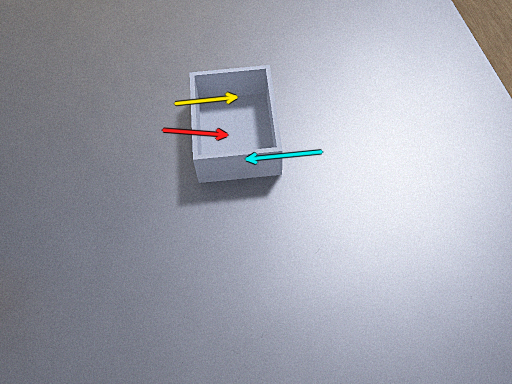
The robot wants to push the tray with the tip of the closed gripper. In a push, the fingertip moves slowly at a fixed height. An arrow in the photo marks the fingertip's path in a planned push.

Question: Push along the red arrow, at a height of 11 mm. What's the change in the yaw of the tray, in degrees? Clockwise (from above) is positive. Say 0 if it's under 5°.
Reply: -17
